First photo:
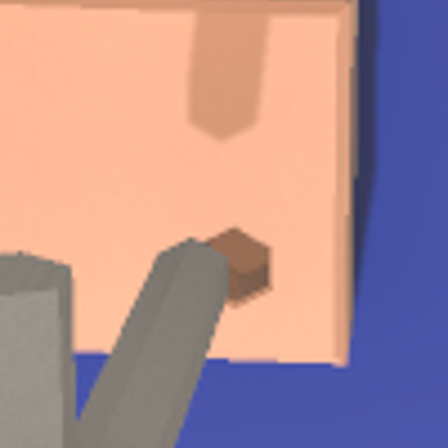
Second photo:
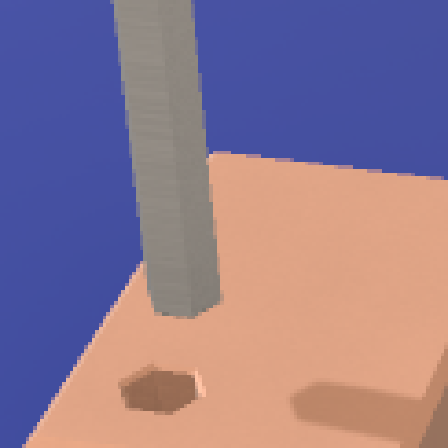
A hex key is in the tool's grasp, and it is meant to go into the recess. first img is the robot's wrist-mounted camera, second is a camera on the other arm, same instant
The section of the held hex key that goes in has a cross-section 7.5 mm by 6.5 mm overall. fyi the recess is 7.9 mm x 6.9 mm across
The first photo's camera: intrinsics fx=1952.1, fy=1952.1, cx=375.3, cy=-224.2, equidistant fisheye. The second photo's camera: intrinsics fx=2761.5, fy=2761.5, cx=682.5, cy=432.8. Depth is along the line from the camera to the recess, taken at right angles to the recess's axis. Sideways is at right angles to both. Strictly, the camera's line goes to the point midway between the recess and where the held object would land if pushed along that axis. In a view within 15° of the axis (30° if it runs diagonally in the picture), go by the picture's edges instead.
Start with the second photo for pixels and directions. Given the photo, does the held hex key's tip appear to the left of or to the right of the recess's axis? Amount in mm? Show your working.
Tip at (185, 300), recess at (161, 387)
Gap along the axis ≈ 8.9 mm
Pushed straight in, it lands at (193, 375)
Its miss has a component of 33.0 px right
Scale that way ≈ 10.33 px/mm
Offset = 33.0 / 10.33 = 3.2 mm
Answer: Right, 3.2 mm
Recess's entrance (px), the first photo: (233, 266)
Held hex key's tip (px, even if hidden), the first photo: (193, 273)
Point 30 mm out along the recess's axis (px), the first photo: (191, 384)
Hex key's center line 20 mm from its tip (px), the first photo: (160, 352)
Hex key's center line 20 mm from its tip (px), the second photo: (165, 121)
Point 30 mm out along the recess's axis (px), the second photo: (130, 123)
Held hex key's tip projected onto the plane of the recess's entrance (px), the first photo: (206, 243)
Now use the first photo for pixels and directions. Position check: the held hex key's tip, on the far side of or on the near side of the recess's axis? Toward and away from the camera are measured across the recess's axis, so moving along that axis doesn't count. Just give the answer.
Near side
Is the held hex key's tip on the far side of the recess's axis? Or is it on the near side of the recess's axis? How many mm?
Near side, 1.3 mm
